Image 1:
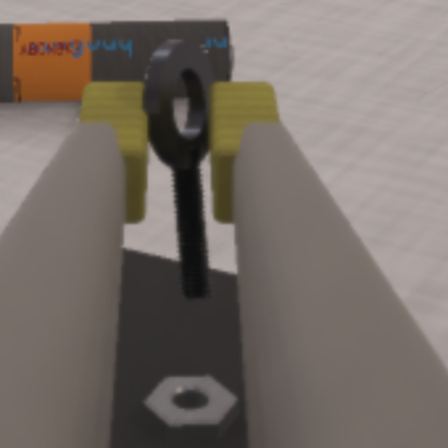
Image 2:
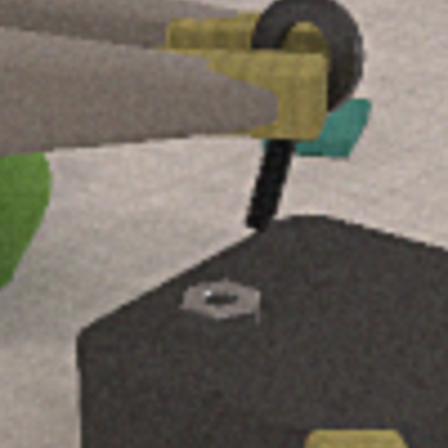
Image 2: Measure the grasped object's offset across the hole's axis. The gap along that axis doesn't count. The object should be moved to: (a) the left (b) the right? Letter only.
a
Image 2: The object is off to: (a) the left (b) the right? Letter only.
b
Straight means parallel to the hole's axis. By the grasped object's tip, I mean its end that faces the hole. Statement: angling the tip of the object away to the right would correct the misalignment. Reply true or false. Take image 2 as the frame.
true
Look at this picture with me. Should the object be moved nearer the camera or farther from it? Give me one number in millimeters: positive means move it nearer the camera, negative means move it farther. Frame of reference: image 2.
-1.8 mm
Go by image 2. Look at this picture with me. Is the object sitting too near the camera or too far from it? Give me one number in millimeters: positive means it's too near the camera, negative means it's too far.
+1.8 mm
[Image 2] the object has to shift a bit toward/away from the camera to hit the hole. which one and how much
away, 1.8 mm
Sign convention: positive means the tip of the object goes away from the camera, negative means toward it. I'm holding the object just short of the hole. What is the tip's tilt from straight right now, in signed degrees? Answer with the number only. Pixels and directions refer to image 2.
-2
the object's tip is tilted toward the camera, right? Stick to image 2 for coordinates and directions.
yes
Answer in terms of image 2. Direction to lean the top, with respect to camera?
Toward the camera.
